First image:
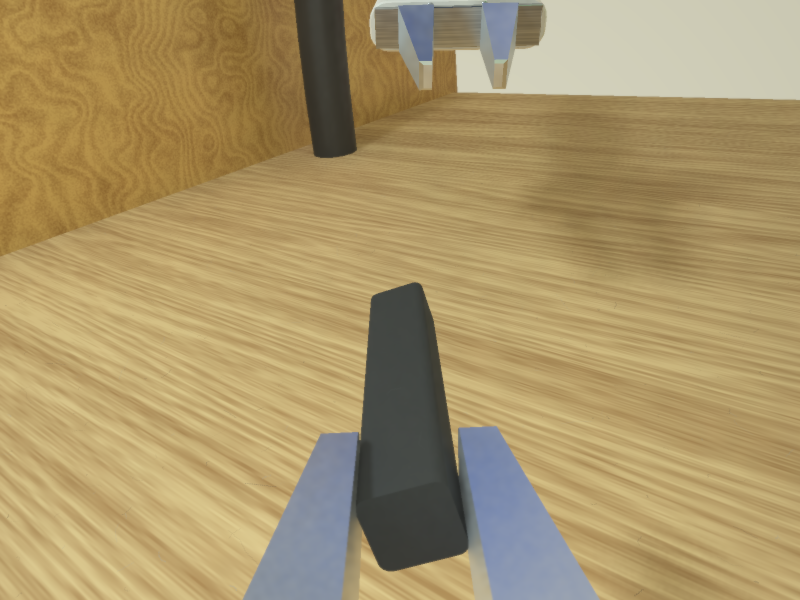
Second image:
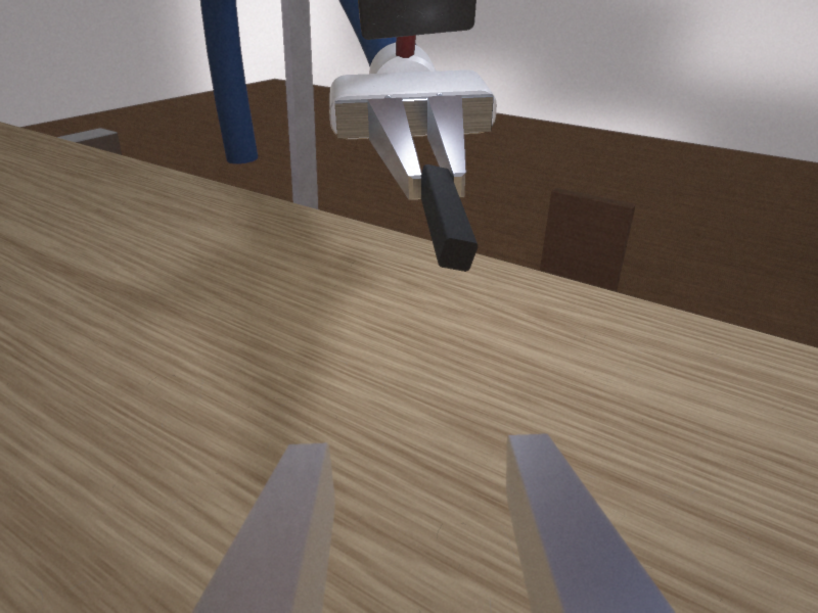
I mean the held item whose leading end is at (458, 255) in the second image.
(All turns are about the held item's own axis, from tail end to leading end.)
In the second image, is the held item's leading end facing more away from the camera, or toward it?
Toward

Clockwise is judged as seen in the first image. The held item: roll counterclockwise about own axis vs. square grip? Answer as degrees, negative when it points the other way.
+15
